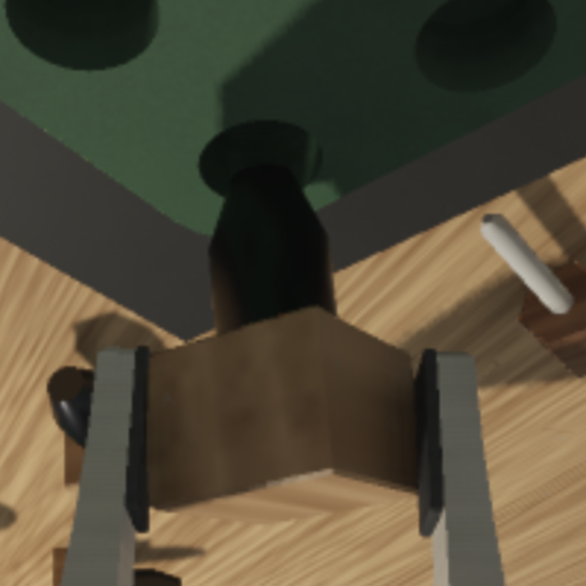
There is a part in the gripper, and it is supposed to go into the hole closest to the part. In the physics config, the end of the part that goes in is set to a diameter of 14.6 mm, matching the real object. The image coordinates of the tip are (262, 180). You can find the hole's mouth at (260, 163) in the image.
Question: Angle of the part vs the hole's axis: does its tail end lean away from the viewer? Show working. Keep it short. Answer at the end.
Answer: Tip at (262, 180)
30 mm back along its center line: (285, 418)
If it were straight, that would be at (285, 398)
The difference has a component of 24.3 px away from the viewer
At about 3.96 px/mm, that's 24.3 / 3.96 = 6.1 mm
Its tail end leans asin(6.1 / 30) = 12° that way, so its tip points toward the viewer
=> Yes
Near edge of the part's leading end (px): (260, 164)
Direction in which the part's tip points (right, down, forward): [-0.09, -0.97, 0.23]
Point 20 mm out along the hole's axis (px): (275, 303)
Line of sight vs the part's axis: 63°
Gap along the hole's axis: 1.9 mm
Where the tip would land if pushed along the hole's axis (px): (261, 167)
